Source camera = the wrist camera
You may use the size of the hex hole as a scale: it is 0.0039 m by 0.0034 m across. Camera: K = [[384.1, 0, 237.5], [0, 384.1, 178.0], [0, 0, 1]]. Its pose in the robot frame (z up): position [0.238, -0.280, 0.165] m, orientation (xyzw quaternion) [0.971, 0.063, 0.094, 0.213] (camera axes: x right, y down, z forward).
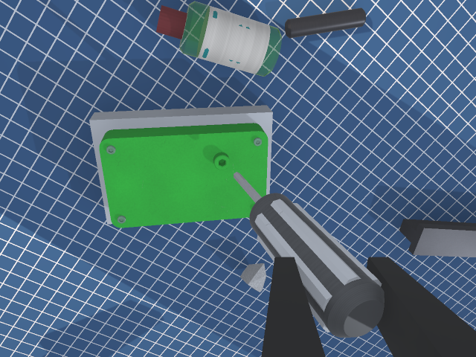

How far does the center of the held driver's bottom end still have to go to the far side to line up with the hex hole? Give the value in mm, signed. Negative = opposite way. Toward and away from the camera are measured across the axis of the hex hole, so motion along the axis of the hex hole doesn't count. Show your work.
Tip at [236, 175], hex hole at [222, 163]
Gap along the axis ≈ 9.5 mm
Pushed straight in, it lands at [233, 167]
Its miss has a component of 7.5 px to the far side
Scale that way ≈ 1.82 px/mm
Offset = 7.5 / 1.82 = 4.1 mm
=> -4.1
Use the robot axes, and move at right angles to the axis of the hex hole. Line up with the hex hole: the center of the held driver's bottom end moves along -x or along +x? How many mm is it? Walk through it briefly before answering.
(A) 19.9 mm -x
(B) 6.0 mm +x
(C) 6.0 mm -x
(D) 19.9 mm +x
Move right ≈ -4.7 mm, along [0.90, 0.43, 0.00]
Move to the far side ≈ -4.1 mm, along [0.43, -0.90, 0.00]
x: -4.7 × 0.9 + -4.1 × 0.43 = -6.0 mm
=> C
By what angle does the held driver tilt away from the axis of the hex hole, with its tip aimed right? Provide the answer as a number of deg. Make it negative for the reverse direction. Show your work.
Tip at [236, 175]
50 mm back along its center line: [282, 226]
If it were straight, that would be at [257, 231]
The difference has a component of 25.9 px right
At about 2.71 px/mm, that's 25.9 / 2.71 = 9.6 mm
Its tail end leans asin(9.6 / 50) = 11° that way, so its tip points left
=> -11
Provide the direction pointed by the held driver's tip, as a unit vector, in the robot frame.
[-0.19, -0.04, -0.98]
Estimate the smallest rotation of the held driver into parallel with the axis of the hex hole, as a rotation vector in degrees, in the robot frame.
[2, -11, 0]
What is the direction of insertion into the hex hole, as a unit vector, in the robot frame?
[0.00, 0.00, -1.00]
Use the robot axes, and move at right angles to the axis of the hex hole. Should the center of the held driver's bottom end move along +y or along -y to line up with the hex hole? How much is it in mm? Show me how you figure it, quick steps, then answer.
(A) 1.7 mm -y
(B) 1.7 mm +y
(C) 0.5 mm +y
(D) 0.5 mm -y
Move right ≈ -4.7 mm, along [0.90, 0.43, 0.00]
Move to the far side ≈ -4.1 mm, along [0.43, -0.90, 0.00]
y: -4.7 × 0.43 + -4.1 × -0.9 = 1.7 mm
=> B
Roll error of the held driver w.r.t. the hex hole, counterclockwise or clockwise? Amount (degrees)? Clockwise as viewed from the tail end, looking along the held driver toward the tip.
Unclear from this view: somewhere between 7° clockwise and 29° counterclockwise. A closer look or another angle would help.
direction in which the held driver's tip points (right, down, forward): [-0.35, -0.39, 0.85]
